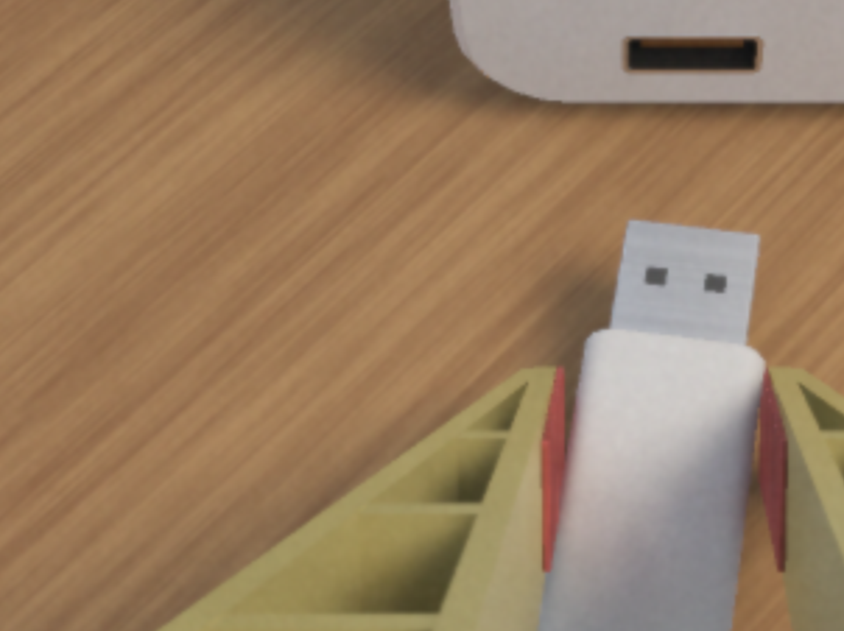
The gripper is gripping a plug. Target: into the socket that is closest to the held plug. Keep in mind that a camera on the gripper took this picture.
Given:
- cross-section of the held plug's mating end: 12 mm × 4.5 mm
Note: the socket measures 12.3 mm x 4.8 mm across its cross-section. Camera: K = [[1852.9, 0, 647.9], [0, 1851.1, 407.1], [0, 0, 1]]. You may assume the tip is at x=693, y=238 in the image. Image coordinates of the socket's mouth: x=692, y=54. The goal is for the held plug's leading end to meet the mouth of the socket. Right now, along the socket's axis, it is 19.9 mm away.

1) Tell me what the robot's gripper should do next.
Tilt the plug's rear end 8° right, pivoting on its tip. Move the plug 0.8 mm closer to the camera. Then guide it straight in.
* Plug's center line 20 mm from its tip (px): x=663, y=435
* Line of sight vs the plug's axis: 59°
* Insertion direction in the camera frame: [0.00, -0.90, 0.44]
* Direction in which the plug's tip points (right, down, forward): [0.14, -0.89, 0.44]
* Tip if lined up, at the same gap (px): x=694, y=234
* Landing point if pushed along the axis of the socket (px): x=691, y=59
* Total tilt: 8°
